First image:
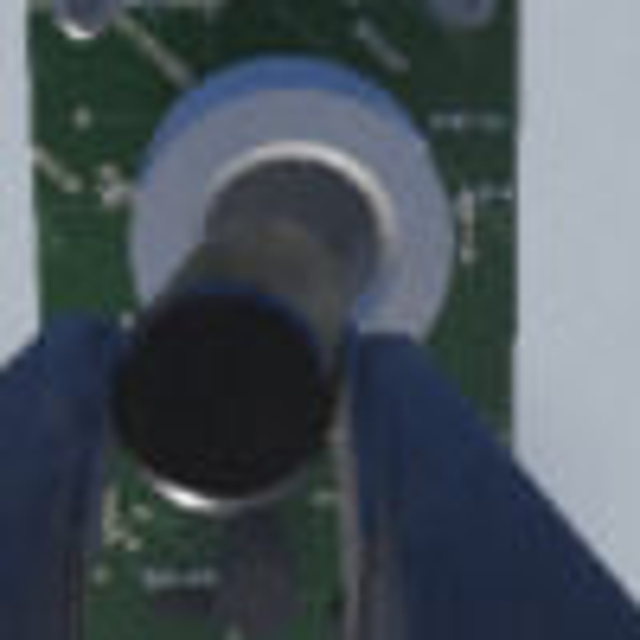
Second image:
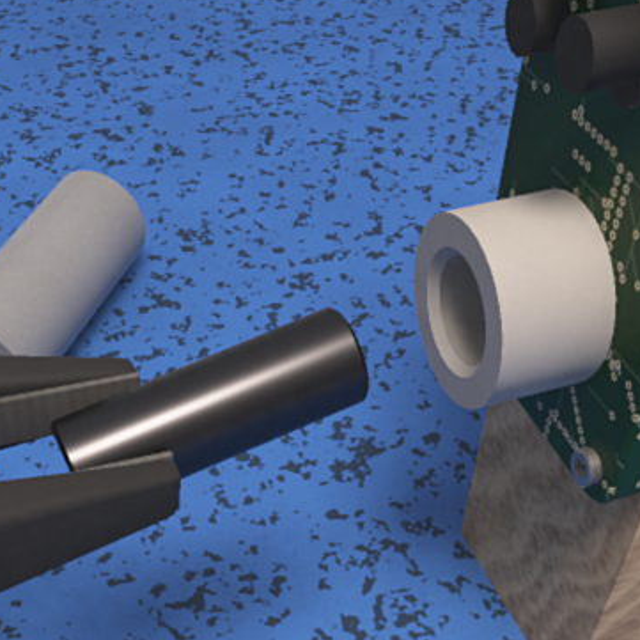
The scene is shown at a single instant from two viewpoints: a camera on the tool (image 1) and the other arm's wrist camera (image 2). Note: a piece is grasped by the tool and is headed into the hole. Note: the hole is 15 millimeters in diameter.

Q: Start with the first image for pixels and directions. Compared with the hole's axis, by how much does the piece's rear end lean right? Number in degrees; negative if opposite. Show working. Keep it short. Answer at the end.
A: Tip at [263, 303]
30 mm back along its center line: [233, 369]
If it were straight, that would be at [274, 436]
The difference has a component of 40.6 px left
At about 16.39 px/mm, that's 40.6 / 16.39 = 2.5 mm
Its rear end leans asin(2.5 / 30) = 5° that way, so its tip points right
=> -5
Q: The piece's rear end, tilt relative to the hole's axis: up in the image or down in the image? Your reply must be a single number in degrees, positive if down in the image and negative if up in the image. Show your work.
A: Tip at [263, 303]
30 mm back along its center line: [233, 369]
If it were straight, that would be at [274, 436]
The difference has a component of 64.4 px up in the image
At about 15.56 px/mm, that's 64.4 / 15.56 = 4.1 mm
Its rear end leans asin(4.1 / 30) = 8° that way, so its tip points down in the image
=> -8
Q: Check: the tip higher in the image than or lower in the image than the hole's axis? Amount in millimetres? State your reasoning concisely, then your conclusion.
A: Tip at [263, 303], hole at [292, 248]
Gap along the axis ≈ 16.7 mm
Pushed straight in, it lands at [258, 247]
Its miss has a component of 0.4 px up in the image
Scale that way ≈ 11.83 px/mm
Offset = 0.4 / 11.83 = 0.0 mm
=> 0.0 mm
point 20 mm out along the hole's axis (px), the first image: [302, 315]
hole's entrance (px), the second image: [454, 313]
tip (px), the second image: [348, 353]
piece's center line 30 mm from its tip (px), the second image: [139, 441]
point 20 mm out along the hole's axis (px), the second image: [317, 345]
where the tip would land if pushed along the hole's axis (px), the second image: [463, 326]
